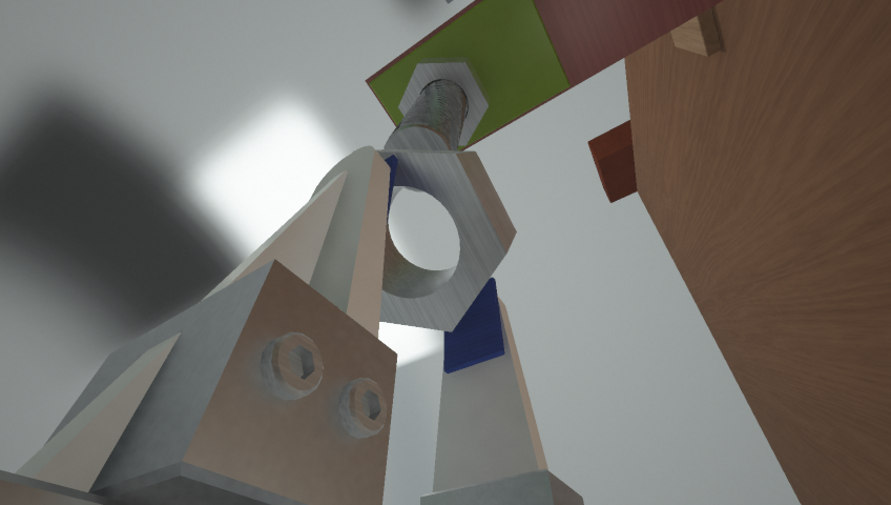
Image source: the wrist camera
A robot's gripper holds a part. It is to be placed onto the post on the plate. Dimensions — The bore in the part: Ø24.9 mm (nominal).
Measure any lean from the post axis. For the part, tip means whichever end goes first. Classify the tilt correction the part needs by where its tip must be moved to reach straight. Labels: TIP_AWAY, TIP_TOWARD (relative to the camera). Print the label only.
TIP_TOWARD
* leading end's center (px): (432, 225)
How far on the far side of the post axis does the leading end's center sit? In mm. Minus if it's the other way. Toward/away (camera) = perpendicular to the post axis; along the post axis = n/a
2.4
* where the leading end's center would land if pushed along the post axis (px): (444, 177)
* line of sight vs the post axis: 22 deg
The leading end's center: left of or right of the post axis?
right
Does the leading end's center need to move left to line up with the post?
yes
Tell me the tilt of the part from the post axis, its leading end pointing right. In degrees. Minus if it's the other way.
15
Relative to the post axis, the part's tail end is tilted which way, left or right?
left
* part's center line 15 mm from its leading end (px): (412, 238)
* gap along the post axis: 32.7 mm
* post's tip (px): (418, 160)
